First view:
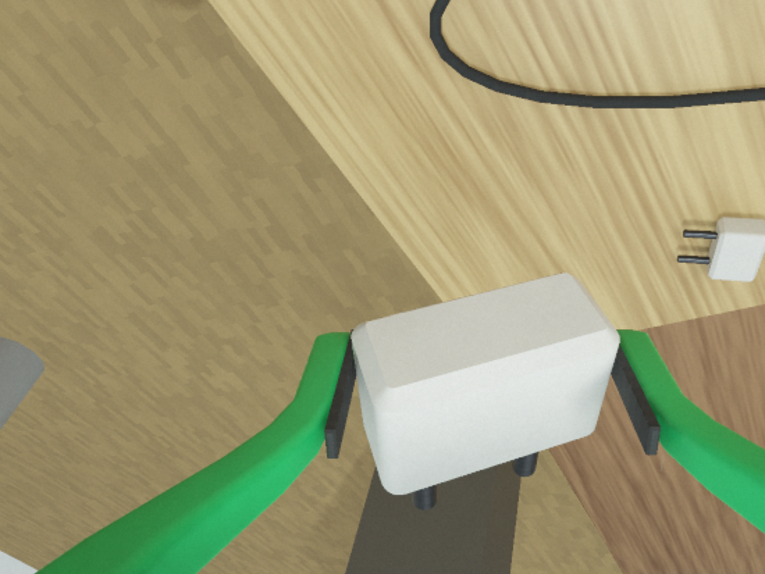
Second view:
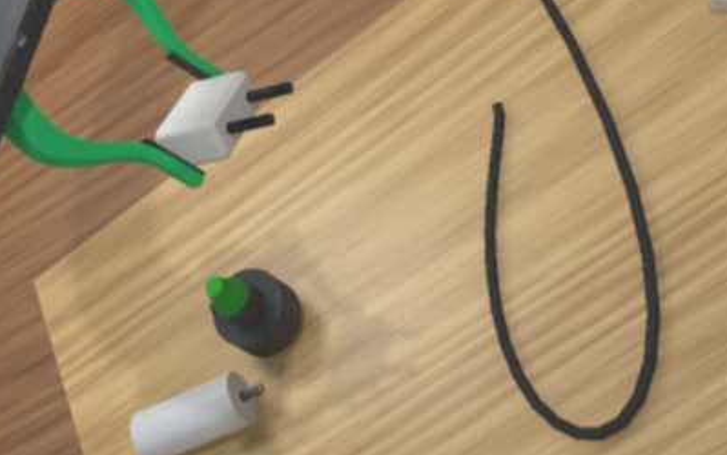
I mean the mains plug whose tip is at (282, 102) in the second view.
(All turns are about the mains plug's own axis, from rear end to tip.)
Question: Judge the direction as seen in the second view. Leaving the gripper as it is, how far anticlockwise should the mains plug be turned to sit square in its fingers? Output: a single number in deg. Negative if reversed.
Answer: 19.1
